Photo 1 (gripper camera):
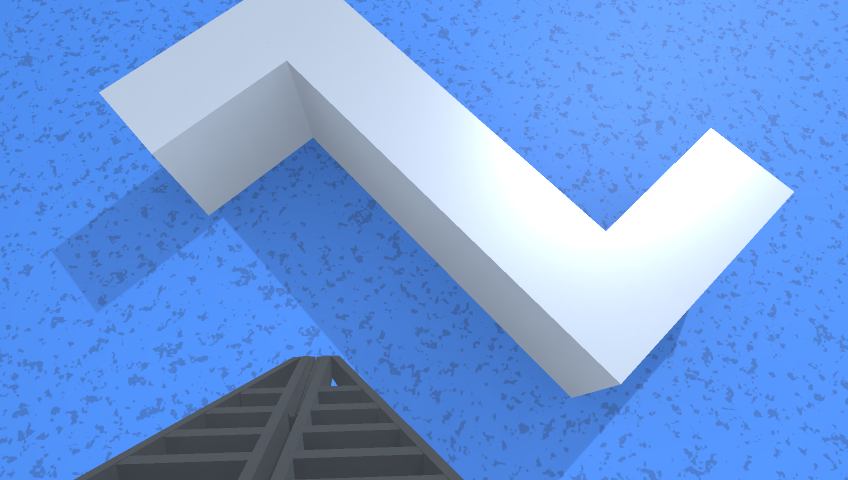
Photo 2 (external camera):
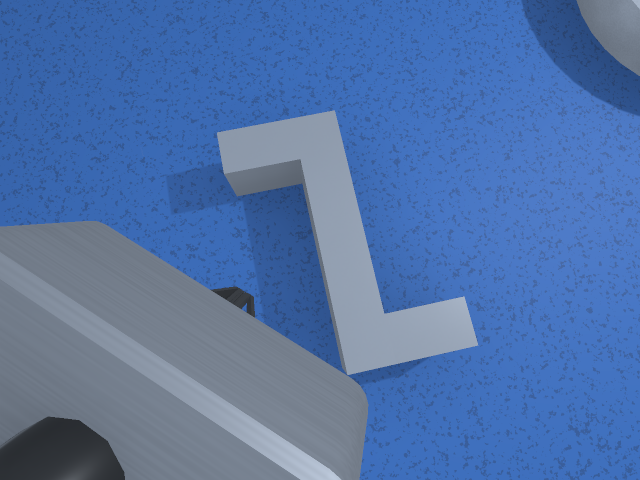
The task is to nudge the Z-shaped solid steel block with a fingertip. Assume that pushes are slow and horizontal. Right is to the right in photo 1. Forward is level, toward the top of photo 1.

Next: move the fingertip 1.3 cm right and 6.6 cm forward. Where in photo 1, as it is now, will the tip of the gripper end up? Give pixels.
(394, 76)

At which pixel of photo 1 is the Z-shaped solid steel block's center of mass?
(434, 176)

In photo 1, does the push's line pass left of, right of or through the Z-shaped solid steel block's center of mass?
Left of it

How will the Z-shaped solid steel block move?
It slides, and turns clockwise by about 15° (seen from above).

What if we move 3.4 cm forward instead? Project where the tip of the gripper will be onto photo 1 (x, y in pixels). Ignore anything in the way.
(328, 203)

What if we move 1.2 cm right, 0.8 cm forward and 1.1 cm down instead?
(385, 336)

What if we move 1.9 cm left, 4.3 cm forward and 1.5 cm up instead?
(217, 121)

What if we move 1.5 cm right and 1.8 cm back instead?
(394, 474)

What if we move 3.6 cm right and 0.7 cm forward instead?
(505, 331)

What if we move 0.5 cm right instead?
(341, 367)
